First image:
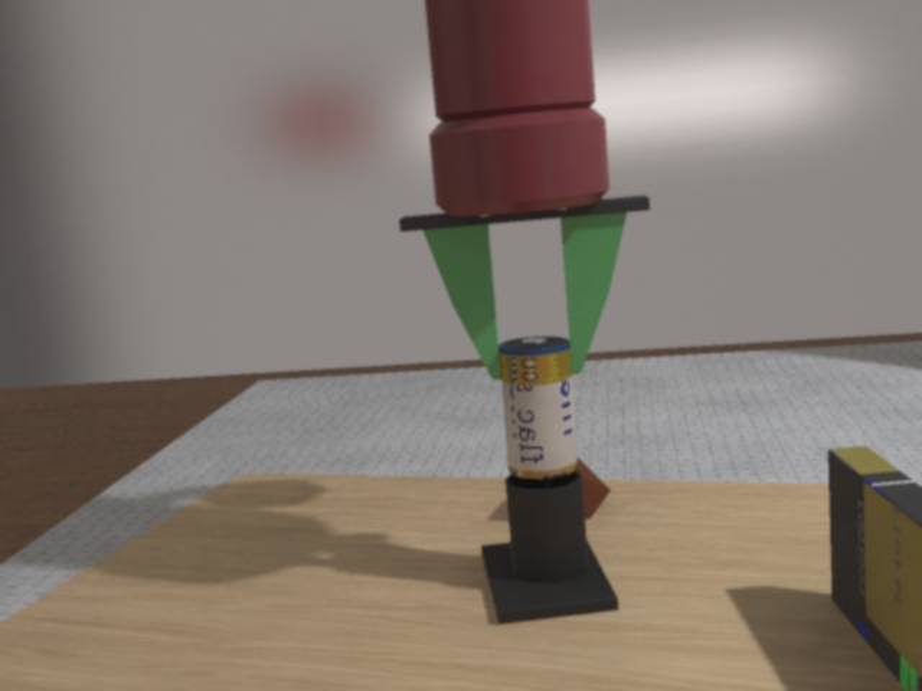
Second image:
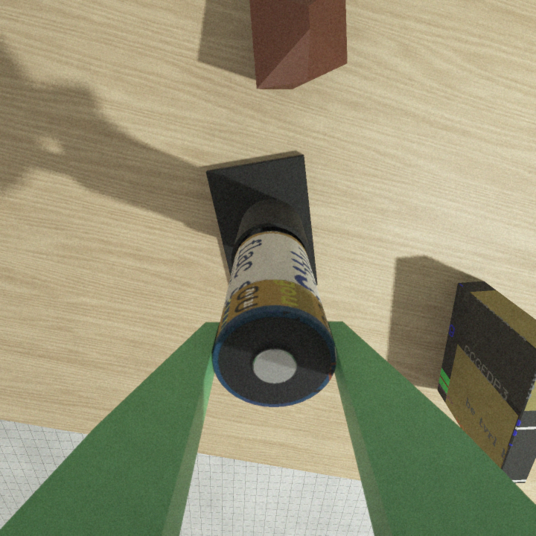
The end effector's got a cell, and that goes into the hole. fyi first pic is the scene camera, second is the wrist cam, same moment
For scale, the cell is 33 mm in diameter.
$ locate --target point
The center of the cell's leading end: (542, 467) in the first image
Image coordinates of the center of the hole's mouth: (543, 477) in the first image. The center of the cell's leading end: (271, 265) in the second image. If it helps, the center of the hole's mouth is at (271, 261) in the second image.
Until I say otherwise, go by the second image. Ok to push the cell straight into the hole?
Yes. It's lined up and straight, so push it straight in.
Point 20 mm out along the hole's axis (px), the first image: (540, 437)
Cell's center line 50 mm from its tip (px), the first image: (535, 365)
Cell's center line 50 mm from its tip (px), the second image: (273, 337)
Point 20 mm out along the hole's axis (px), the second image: (271, 281)
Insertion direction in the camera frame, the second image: [0.02, -0.42, 0.91]
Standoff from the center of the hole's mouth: 5.0 mm
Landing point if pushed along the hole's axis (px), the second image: (271, 261)
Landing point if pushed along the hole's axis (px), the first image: (543, 477)
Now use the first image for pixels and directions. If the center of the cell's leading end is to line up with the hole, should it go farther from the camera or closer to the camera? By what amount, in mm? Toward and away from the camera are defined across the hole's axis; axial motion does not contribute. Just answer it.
Closer, 0.2 mm
